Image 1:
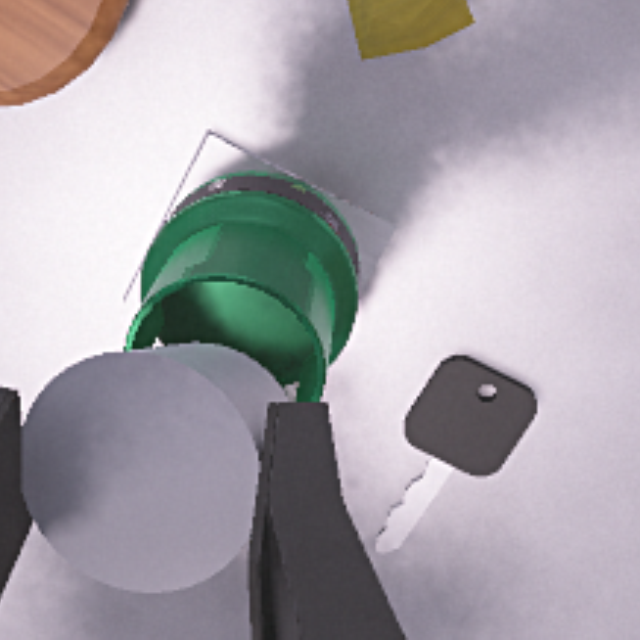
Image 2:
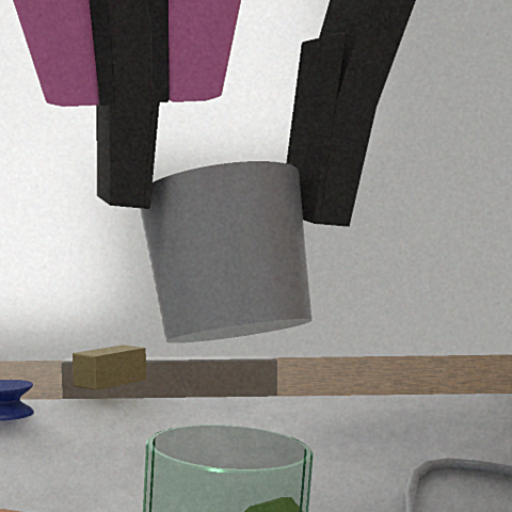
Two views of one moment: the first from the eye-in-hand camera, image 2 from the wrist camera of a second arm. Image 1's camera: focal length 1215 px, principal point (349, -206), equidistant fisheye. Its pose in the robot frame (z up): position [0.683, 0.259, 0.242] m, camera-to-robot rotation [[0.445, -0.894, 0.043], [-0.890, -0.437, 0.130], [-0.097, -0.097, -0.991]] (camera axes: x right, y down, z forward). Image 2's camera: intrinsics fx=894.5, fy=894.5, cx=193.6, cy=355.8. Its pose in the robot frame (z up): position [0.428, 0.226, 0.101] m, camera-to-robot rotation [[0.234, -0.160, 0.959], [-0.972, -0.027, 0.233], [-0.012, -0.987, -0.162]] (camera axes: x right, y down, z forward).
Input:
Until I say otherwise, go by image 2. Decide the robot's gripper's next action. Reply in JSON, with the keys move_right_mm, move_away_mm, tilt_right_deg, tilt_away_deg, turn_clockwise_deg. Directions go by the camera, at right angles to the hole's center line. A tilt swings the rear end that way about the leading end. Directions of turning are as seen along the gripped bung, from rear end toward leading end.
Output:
{"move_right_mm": -0.3, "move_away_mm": 1.3, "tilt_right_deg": 12, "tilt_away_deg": -13, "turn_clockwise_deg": 0}
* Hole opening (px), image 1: (223, 368)
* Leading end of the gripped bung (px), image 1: (202, 436)
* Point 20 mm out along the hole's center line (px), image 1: (205, 419)
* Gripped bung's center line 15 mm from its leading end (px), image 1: (170, 454)
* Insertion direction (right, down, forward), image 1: [0.03, 0.07, 1.00]
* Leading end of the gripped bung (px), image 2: (238, 331)
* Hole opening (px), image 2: (229, 445)
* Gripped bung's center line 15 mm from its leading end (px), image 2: (227, 255)
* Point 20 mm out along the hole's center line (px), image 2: (236, 347)
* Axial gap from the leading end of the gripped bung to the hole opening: 23.4 mm
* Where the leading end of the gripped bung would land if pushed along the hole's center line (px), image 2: (231, 447)
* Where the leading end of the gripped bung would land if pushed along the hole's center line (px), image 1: (223, 375)
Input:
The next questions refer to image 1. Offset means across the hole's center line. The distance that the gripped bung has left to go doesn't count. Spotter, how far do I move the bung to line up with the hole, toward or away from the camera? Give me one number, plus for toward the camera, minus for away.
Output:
+1.2 mm
